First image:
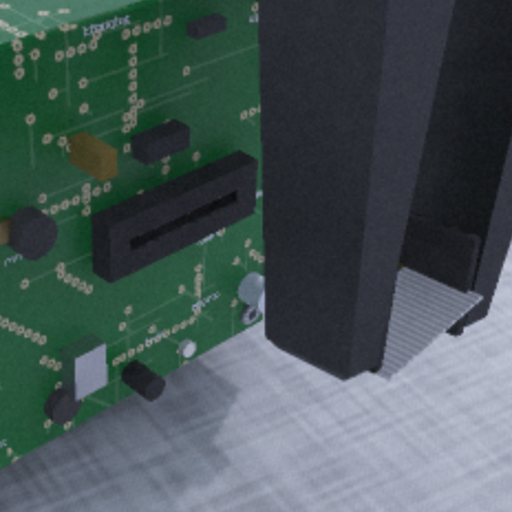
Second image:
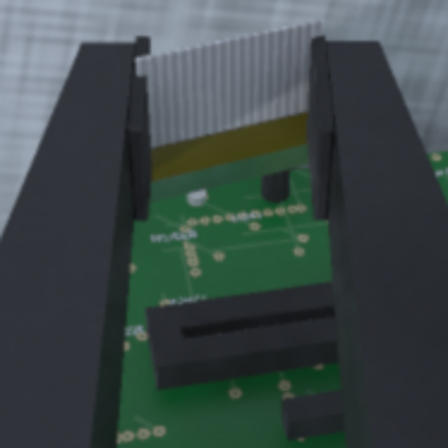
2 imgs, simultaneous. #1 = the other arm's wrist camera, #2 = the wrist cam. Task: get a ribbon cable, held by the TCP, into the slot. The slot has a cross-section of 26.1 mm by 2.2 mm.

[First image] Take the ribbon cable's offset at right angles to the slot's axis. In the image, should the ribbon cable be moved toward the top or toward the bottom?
Bottom
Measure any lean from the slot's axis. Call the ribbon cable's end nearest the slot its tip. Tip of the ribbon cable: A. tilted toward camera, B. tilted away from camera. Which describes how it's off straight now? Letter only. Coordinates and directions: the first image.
B
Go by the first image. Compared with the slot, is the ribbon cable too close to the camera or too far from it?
Too far
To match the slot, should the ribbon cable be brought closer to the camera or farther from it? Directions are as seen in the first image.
Closer
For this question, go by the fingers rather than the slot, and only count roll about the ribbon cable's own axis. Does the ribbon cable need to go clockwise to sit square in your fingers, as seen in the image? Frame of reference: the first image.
Yes
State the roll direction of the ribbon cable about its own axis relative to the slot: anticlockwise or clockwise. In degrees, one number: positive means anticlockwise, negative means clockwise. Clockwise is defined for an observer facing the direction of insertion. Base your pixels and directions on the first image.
7.7
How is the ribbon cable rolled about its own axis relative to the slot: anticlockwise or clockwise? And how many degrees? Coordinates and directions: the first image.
Anticlockwise, 7.7 degrees
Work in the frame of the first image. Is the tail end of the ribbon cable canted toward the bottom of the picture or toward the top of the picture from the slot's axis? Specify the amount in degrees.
Up, 4.1 degrees
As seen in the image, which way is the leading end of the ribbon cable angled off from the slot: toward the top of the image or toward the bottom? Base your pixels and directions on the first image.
bottom
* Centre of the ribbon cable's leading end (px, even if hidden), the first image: (317, 279)
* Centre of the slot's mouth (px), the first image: (187, 219)
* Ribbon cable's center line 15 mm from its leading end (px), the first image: (386, 313)
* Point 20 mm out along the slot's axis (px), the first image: (266, 267)
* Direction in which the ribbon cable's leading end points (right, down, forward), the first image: [-0.73, -0.34, 0.59]
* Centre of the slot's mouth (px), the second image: (267, 319)
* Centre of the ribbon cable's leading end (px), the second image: (231, 180)
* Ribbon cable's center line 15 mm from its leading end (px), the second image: (231, 99)
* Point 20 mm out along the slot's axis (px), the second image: (271, 220)
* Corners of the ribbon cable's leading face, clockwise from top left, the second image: (145, 199), (312, 158), (314, 162), (147, 204)
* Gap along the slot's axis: 26.9 mm
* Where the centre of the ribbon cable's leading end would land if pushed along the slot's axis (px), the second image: (229, 317)
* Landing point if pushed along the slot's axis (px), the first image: (208, 216)
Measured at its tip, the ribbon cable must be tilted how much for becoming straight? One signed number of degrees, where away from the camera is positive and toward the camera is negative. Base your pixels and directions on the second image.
-4.4°
